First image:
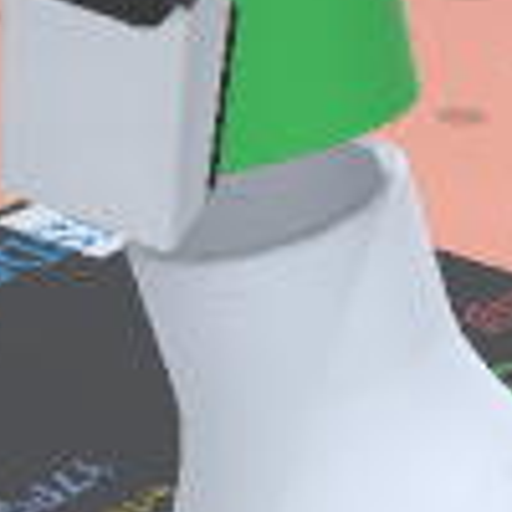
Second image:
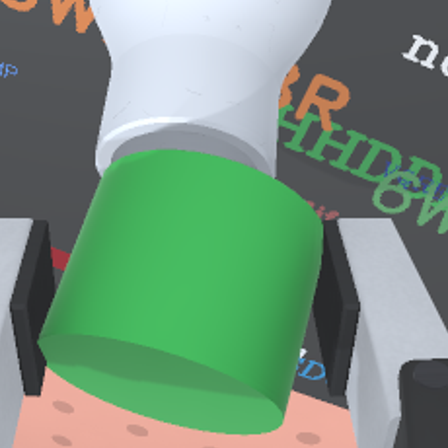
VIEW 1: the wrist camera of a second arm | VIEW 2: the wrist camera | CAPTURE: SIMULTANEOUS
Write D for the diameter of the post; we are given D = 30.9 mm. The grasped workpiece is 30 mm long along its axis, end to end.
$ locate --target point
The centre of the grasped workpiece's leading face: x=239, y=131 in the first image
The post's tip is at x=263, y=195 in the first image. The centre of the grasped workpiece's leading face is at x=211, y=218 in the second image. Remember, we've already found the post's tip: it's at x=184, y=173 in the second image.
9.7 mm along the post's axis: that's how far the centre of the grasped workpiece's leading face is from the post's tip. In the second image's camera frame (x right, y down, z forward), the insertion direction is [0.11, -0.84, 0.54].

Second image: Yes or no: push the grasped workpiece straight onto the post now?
No. Swing the grasped workpiece's rear end 10 deg right, pivoting on its leading end. Move the grasped workpiece 5.3 mm left and 3.3 mm away from the camera. Then guide it straight on.
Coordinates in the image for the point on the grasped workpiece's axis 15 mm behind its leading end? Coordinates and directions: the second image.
x=185, y=301
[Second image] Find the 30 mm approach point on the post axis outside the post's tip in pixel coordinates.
x=163, y=340
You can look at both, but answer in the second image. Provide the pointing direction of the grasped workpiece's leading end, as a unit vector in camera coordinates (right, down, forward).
[0.28, -0.81, 0.52]
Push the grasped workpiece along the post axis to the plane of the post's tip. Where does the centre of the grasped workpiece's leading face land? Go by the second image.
x=216, y=167
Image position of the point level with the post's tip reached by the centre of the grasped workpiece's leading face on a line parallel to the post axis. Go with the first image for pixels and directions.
x=267, y=217
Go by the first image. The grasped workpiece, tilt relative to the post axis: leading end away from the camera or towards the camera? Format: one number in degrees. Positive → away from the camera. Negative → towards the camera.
-9
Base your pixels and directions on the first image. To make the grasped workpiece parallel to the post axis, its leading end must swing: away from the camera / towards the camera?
away
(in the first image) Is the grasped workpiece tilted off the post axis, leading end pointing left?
yes
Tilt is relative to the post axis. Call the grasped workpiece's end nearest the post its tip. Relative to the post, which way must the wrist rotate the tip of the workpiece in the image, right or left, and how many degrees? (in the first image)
Right, 5 degrees
